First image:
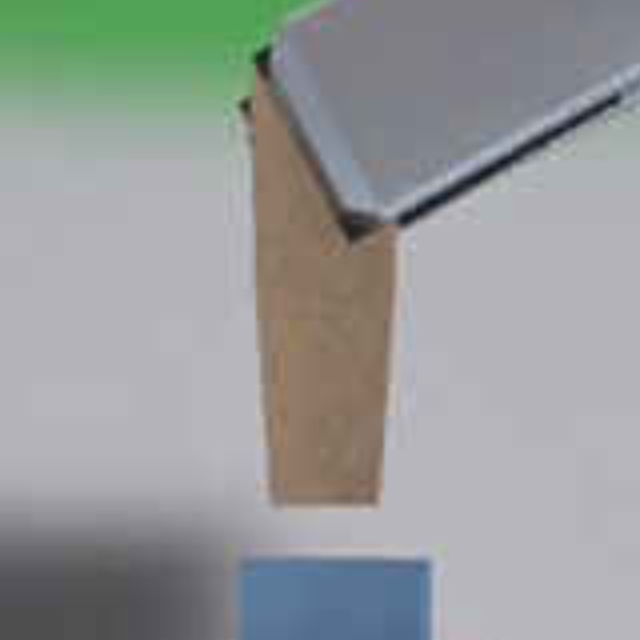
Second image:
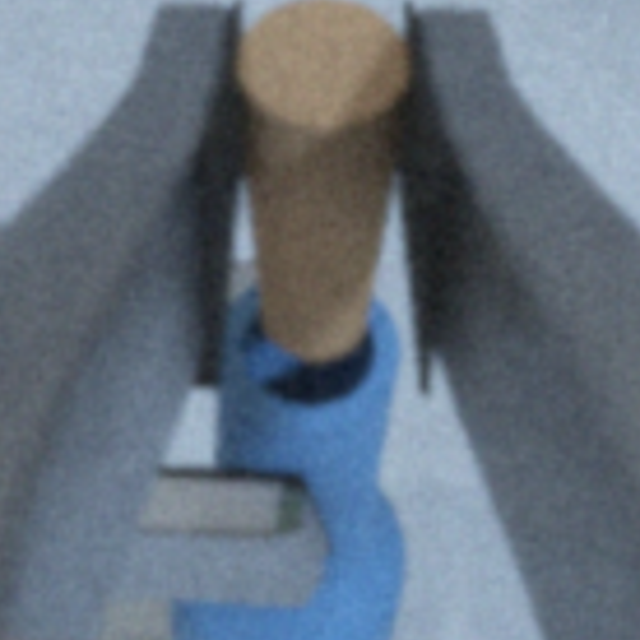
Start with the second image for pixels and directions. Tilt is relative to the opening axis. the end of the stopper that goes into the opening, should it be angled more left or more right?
left
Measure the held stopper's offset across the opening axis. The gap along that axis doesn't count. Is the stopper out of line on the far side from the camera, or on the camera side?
On the far side from the camera, 0.9 mm.
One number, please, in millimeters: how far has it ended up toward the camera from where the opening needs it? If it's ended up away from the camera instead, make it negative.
-0.9 mm
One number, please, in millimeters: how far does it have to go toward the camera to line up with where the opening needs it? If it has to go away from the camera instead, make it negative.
+0.9 mm
